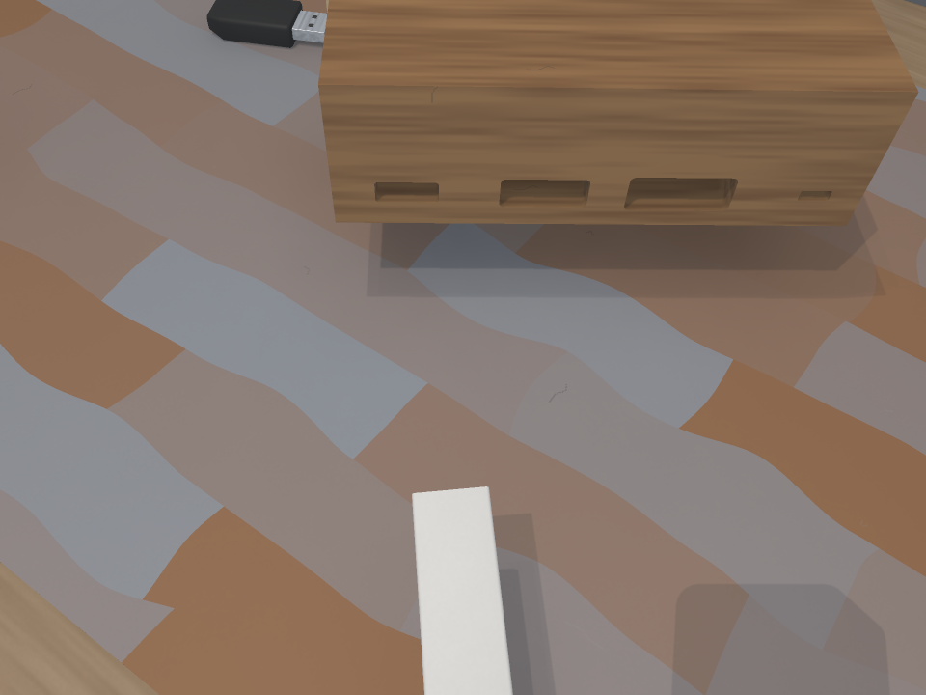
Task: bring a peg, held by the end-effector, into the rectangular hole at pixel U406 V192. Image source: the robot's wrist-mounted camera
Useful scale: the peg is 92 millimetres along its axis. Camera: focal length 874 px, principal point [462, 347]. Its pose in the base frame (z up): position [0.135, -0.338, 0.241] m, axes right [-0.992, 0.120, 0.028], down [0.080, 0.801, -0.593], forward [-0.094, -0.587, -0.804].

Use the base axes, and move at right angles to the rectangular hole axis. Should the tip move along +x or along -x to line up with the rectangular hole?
+x

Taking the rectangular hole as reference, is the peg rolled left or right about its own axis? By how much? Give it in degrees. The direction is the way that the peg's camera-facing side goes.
3 deg left

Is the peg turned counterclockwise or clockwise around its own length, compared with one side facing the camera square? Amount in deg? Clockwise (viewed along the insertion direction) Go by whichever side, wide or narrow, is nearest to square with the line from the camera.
0 deg

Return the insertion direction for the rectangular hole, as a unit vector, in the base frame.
[-0.10, -0.99, 0.00]

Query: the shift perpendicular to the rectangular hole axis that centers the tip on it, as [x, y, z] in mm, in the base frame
[10.2, -1.0, 6.4]

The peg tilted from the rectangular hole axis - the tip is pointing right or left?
left

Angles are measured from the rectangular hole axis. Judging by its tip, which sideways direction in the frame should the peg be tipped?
Right

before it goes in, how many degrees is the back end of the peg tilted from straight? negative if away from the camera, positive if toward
-2°

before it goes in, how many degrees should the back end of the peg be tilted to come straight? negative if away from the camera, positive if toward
+2°

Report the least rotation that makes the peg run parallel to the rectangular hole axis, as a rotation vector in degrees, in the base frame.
[2, 0, -4]

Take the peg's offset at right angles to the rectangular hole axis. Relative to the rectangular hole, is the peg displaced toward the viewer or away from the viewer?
Away from the viewer
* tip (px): [450, 496]
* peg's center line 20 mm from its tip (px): [459, 595]
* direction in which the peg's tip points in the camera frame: [-0.09, -0.83, 0.55]
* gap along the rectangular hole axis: 80 mm
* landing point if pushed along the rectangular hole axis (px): [447, 211]
